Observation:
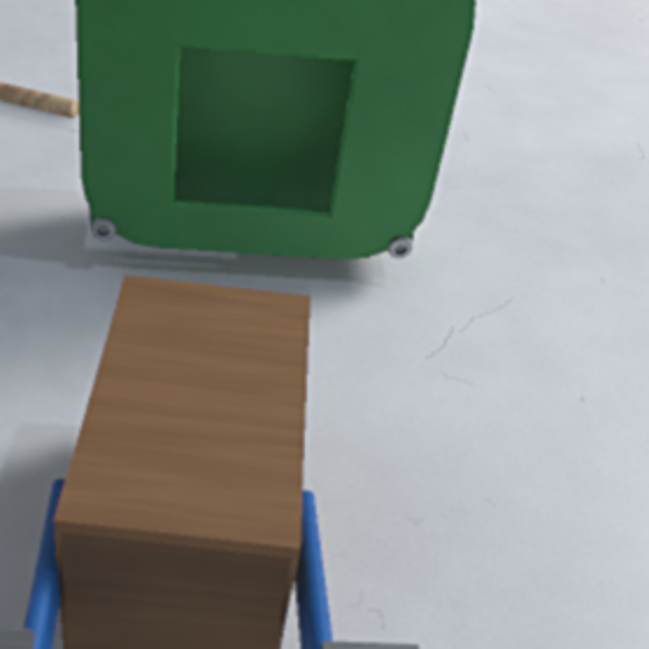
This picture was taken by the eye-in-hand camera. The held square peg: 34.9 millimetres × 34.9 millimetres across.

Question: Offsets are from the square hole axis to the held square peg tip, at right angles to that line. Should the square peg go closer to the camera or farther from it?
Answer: Closer

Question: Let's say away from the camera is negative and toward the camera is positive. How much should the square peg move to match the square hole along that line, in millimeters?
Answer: +15.6 mm

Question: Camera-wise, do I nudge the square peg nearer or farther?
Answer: nearer

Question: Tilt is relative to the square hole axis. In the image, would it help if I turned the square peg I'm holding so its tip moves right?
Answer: No

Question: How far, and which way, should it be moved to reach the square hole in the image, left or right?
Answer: 11.2 mm right

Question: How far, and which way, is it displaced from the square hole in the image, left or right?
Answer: 11.2 mm left

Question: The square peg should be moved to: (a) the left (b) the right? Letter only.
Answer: b
